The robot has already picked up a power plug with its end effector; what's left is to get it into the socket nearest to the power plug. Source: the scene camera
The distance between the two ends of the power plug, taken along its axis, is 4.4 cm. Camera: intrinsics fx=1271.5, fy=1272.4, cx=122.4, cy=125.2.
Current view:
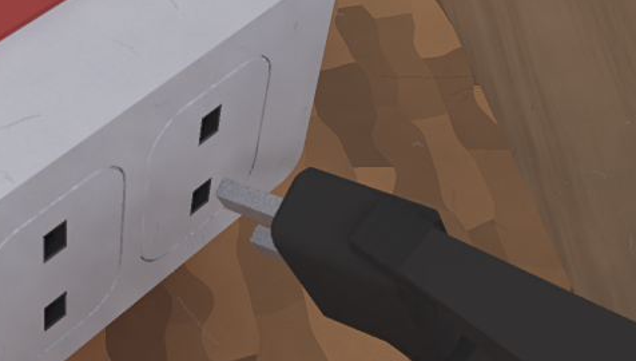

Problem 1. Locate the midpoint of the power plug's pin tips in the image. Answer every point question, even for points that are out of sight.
(240, 215)
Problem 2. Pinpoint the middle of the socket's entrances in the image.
(205, 162)
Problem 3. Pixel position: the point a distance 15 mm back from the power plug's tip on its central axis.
(305, 240)
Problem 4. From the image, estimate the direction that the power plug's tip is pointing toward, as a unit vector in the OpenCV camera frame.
[-0.79, -0.28, 0.55]
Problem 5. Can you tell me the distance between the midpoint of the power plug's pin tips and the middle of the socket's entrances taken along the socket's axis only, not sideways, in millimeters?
11.0
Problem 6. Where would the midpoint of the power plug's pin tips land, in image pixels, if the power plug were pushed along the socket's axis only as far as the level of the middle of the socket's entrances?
(200, 185)
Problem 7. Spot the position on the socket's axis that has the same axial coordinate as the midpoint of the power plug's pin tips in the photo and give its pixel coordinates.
(246, 192)
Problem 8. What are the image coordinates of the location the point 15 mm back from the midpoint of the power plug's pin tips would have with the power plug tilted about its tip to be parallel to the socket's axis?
(297, 259)
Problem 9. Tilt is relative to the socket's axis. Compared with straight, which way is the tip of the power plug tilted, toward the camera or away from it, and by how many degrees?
Away from the camera, 7°
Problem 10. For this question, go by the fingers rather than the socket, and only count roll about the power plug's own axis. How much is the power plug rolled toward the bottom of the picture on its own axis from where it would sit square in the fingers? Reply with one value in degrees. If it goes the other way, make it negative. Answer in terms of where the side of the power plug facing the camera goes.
-1
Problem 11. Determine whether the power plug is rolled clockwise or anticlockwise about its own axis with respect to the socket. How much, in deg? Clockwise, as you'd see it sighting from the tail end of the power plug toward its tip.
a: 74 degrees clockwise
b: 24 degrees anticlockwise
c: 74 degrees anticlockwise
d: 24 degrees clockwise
b
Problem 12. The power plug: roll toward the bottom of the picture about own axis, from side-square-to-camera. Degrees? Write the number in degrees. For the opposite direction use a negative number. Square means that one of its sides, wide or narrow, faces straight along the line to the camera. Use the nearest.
-16
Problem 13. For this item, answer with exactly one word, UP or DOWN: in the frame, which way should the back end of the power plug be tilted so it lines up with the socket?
DOWN
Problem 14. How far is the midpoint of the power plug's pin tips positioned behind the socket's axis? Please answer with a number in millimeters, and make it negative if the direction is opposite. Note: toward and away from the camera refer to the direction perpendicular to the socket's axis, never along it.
+5.3
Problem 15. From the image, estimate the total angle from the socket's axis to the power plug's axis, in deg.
16
